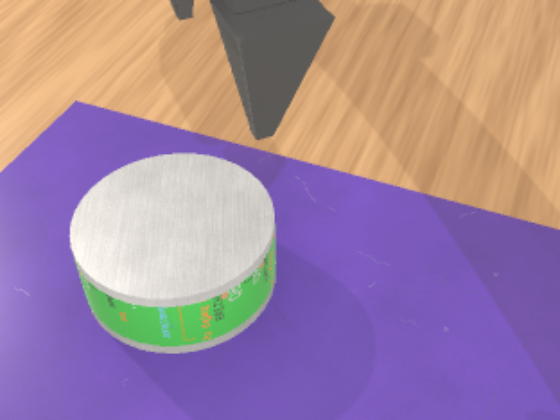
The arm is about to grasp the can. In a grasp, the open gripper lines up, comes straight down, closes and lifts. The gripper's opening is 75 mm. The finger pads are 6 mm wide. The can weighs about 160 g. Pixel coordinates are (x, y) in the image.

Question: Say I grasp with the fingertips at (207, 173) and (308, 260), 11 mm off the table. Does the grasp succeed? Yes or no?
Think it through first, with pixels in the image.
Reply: Way in: clear.
The fingers overlap it by 24 mm from their tips.
They meet a corner or a slope.
That's too steep for friction to hold.
Answer: No
